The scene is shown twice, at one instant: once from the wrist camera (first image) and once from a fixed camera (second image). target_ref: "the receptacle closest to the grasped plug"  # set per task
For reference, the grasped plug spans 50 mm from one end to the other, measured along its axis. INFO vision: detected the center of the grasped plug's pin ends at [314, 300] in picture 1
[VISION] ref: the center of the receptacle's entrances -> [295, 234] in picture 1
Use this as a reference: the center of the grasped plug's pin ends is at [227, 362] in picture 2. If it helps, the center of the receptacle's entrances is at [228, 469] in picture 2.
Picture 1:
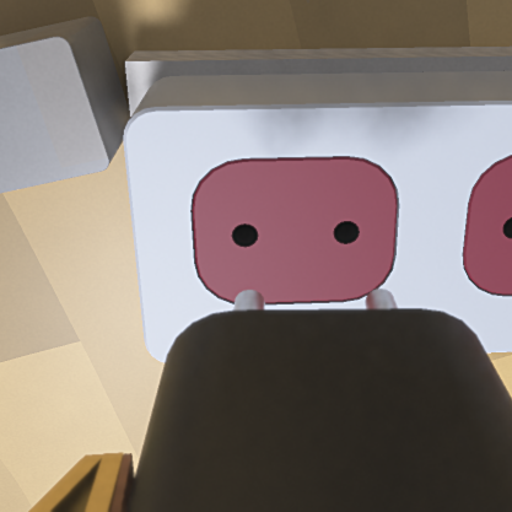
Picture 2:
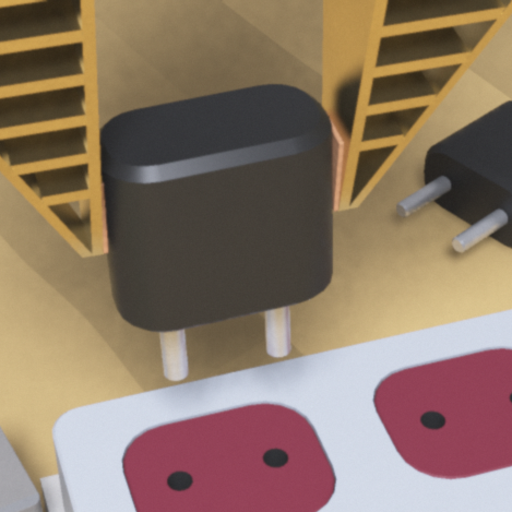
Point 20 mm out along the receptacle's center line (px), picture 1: [303, 295]
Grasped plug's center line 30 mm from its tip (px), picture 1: [335, 459]
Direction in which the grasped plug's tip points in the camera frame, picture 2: [0.06, 0.76, 0.64]
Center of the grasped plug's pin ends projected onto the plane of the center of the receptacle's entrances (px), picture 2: [229, 457]
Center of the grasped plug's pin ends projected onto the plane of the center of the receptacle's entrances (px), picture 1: [302, 220]
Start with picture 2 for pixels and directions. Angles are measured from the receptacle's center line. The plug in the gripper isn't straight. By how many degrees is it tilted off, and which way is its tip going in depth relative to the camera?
3.2°, tip toward the camera
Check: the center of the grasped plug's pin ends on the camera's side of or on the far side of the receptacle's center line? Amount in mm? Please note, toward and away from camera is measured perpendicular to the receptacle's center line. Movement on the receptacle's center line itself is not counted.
Far side, 3.0 mm
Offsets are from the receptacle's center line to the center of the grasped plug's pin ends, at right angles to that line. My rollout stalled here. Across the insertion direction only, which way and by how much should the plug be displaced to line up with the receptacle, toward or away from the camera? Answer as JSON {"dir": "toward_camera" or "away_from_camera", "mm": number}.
{"dir": "toward_camera", "mm": 3.0}
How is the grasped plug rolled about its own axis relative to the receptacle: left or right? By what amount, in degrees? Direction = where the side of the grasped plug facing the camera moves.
Left, 1.0°
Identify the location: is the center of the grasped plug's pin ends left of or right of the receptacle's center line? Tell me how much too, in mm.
Right, 0.4 mm
